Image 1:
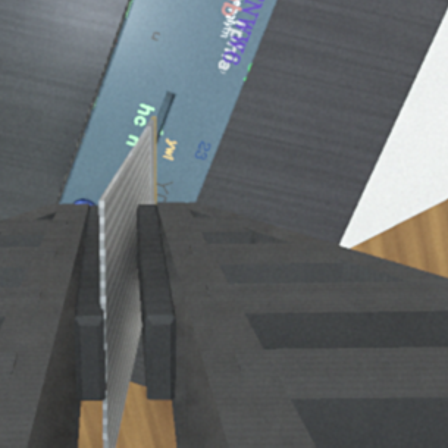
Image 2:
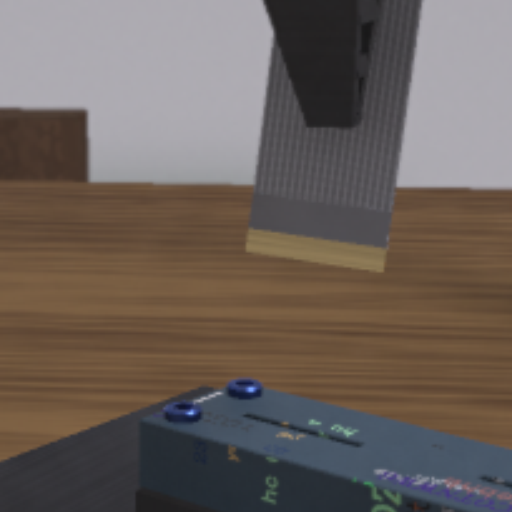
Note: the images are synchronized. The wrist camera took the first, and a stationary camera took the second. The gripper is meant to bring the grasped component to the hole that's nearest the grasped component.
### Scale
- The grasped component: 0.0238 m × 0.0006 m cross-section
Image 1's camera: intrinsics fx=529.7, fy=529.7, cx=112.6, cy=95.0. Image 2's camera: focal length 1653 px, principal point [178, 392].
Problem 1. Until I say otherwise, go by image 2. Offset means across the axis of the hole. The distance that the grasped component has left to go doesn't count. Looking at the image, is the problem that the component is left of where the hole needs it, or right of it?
It's right of it.
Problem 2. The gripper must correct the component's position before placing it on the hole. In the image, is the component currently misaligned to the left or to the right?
To the right
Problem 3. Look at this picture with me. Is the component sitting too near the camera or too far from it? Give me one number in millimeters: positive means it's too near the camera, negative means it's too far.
-1.2 mm
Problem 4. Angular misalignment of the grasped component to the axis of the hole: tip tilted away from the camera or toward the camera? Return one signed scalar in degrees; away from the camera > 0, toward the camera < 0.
-8
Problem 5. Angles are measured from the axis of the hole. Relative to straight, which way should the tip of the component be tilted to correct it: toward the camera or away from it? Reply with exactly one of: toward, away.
away
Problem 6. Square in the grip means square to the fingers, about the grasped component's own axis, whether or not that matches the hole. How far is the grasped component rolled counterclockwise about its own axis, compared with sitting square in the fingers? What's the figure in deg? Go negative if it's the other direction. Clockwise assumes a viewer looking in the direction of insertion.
0
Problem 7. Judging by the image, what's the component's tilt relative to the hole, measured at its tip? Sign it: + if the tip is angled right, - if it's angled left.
-6°
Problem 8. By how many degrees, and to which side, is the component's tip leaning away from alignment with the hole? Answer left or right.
6 degrees, left
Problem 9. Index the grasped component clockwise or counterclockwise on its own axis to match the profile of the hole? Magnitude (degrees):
Clockwise, 21 degrees
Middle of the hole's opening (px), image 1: [151, 146]
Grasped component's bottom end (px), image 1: [154, 187]
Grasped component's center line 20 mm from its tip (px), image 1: [140, 231]
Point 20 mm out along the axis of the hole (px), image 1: [159, 176]
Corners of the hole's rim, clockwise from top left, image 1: [167, 92], [175, 94], [135, 199], [128, 196]
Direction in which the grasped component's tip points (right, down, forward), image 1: [0.17, -0.11, 0.98]
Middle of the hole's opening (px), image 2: [300, 428]
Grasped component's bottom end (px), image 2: [313, 261]
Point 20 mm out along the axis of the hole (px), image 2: [302, 317]
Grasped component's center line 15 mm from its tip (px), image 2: [325, 172]
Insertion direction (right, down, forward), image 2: [0.00, 0.95, 0.31]
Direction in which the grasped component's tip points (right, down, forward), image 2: [-0.12, 0.98, 0.18]
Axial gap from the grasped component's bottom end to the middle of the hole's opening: 29.3 mm
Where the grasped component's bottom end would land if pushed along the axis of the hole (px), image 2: [309, 426]
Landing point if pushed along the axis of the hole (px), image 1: [144, 141]
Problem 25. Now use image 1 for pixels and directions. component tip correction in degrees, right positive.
-8
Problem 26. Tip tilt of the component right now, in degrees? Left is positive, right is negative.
-8°
